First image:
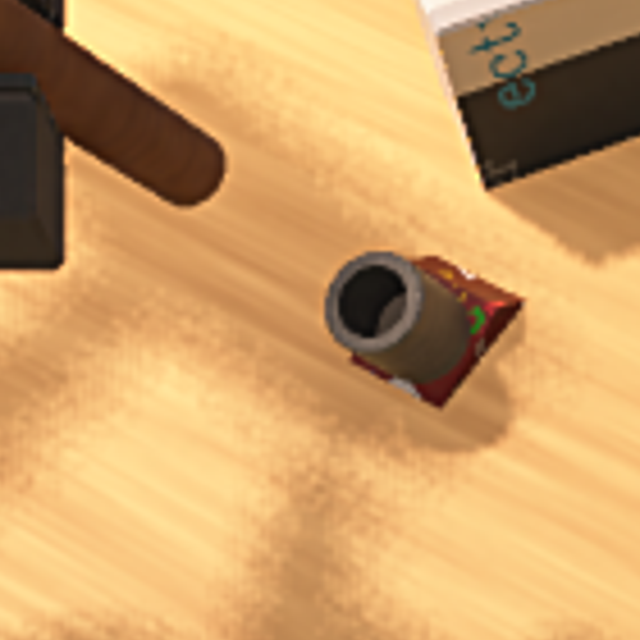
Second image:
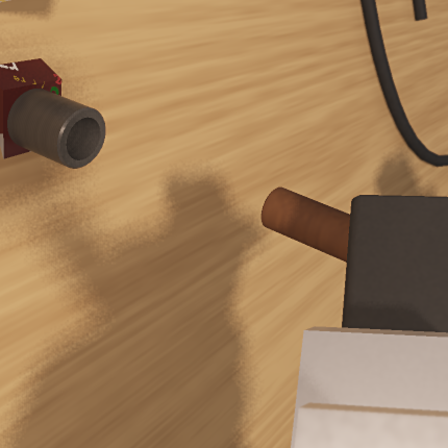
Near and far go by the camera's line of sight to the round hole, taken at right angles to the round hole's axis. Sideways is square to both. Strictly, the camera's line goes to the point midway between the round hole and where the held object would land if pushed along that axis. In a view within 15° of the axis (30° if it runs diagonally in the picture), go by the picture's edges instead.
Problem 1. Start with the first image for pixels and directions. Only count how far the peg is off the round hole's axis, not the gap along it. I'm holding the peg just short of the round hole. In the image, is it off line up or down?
up
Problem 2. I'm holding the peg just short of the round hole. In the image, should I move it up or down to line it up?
down
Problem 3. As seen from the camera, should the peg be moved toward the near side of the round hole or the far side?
far
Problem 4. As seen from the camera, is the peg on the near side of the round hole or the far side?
near
